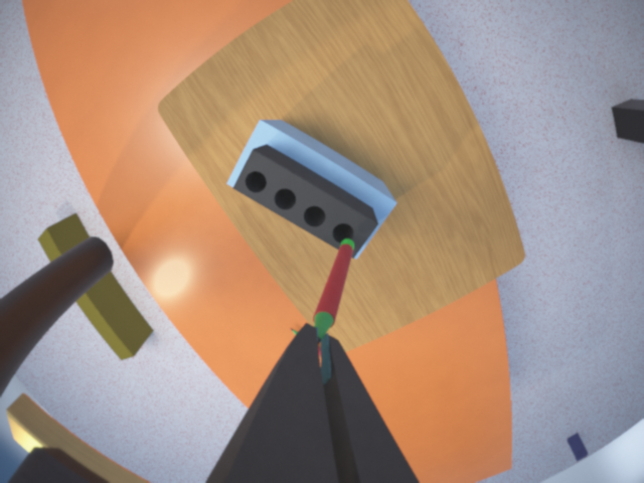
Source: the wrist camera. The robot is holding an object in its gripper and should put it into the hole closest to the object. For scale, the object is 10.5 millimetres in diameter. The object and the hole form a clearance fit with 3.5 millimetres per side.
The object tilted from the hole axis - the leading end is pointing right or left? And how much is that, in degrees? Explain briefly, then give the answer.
Leading end at (347,244)
50 mm back along its center line: (339,270)
If it were straight, that would be at (349,276)
The difference has a component of 9.3 px left
At about 1.58 px/mm, that's 9.3 / 1.58 = 5.9 mm
Its back end leans asin(5.9 / 50) = 7° that way, so its leading end points right
So: 7 degrees right

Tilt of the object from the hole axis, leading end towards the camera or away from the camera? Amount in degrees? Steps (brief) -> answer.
Leading end at (347,244)
50 mm back along its center line: (339,270)
If it were straight, that would be at (349,276)
The difference has a component of 5.3 px towards the camera
At about 1.38 px/mm, that's 5.3 / 1.38 = 3.8 mm
Its back end leans asin(3.8 / 50) = 4° that way, so its leading end points away from the camera
So: 4 degrees away

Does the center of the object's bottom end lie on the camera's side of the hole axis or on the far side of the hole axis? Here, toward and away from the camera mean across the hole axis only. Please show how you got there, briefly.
Leading end at (347,244), hole at (343,233)
Gap along the axis ≈ 10.7 mm
Pushed straight in, it lands at (347,239)
Its miss has a component of 6.2 px away from the camera
Scale that way ≈ 1.14 px/mm
Offset = 6.2 / 1.14 = 5.4 mm
So: far side
